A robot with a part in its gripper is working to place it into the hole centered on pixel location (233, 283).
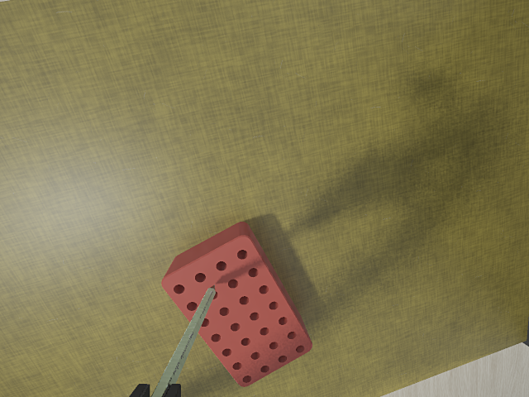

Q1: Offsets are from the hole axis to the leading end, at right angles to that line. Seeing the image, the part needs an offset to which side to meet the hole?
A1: The right
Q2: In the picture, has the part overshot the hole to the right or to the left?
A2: It has overshot to the left.
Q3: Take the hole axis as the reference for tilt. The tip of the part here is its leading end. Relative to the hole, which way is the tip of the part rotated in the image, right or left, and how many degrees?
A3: Right, 10 degrees
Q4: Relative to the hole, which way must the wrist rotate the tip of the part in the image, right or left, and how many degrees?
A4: Left, 10 degrees
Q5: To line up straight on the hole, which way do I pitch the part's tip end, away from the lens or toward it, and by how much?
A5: Toward the lens, 5°
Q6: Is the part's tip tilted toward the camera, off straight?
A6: No.
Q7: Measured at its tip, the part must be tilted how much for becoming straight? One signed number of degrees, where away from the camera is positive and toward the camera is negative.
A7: -5°
